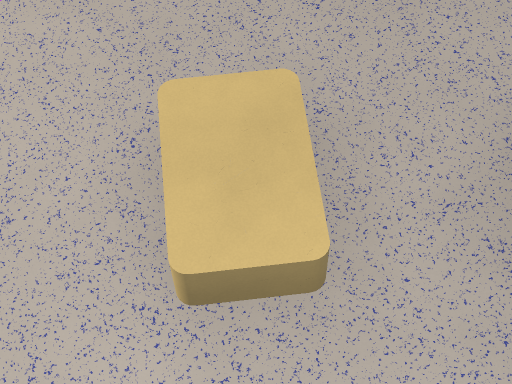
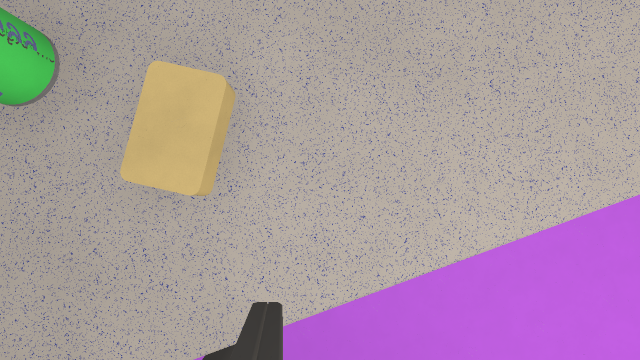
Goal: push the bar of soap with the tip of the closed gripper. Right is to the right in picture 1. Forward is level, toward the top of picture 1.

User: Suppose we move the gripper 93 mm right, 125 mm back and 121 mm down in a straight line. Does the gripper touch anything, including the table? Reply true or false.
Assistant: false
